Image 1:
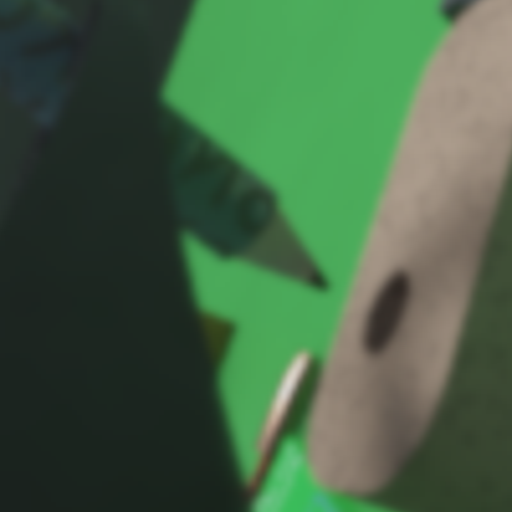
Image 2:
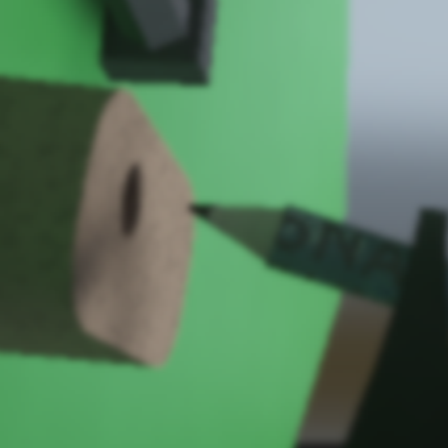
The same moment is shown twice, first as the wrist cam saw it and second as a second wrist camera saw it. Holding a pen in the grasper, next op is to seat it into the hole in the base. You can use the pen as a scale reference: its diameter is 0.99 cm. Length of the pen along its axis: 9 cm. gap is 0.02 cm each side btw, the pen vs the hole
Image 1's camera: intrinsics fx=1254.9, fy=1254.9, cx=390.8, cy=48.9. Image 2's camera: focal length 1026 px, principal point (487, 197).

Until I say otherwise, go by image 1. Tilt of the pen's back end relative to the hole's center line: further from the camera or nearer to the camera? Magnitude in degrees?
Nearer, 7°
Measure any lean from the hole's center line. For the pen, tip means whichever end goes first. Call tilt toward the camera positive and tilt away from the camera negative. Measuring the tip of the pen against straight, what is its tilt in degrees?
-7°
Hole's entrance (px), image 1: (384, 312)
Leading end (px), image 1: (327, 288)
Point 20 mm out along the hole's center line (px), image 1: (233, 247)
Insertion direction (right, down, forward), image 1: [0.85, 0.43, 0.30]
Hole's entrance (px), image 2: (132, 200)
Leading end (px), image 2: (188, 206)
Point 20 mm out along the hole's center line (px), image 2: (275, 214)
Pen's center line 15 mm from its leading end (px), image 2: (290, 239)
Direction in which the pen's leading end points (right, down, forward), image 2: [-0.92, -0.32, -0.20]
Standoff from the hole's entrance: 7.8 mm
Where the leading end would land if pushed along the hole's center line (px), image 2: (132, 201)
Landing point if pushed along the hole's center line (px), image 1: (384, 313)
